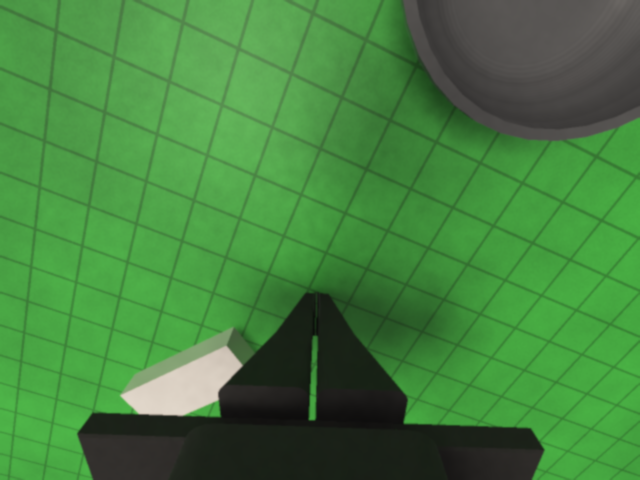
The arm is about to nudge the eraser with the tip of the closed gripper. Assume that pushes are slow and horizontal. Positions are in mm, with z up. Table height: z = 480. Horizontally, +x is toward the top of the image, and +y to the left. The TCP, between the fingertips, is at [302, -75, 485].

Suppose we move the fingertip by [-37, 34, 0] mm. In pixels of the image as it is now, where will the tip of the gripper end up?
[241, 371]

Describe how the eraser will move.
It slides, and turns clockwise by about 15° (seen from above).

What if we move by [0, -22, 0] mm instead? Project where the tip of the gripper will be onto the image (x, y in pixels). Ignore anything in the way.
[370, 301]

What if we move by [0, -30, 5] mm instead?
[392, 308]
